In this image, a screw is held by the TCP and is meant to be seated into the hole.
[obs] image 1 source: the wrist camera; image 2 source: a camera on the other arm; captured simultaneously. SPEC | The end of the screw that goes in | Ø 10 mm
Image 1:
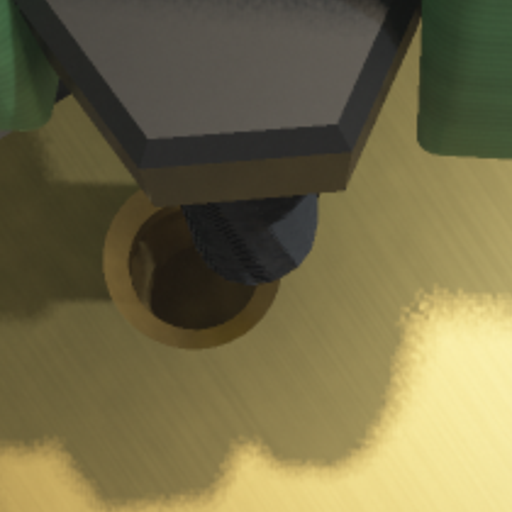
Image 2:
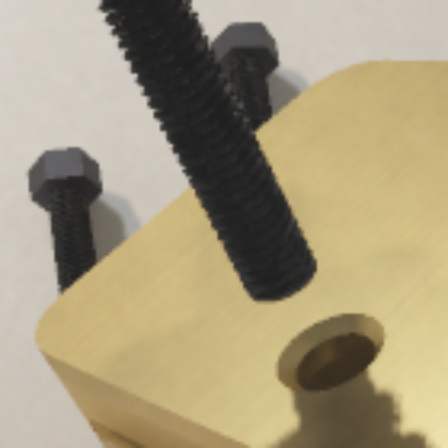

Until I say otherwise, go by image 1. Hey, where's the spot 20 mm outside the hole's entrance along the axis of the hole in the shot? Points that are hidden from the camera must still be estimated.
[177, 216]
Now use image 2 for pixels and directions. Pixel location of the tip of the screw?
[283, 279]
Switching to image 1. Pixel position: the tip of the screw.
[253, 223]
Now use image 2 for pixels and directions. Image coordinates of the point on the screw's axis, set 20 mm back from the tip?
[217, 149]
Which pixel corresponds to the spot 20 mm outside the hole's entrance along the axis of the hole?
[267, 226]
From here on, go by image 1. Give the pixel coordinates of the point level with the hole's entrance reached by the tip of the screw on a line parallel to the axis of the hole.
[255, 244]
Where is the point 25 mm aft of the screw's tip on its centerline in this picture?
[245, 149]
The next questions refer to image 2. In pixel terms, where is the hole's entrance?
[330, 351]
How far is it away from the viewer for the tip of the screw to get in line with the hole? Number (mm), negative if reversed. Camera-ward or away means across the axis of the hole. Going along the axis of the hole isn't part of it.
-5.2
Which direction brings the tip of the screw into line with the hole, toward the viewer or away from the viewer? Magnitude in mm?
5.2 mm toward
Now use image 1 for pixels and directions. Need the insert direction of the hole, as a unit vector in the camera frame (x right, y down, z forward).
[-0.13, 0.01, 0.99]
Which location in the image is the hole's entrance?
[193, 261]
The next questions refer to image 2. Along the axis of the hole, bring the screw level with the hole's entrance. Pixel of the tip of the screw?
[311, 335]
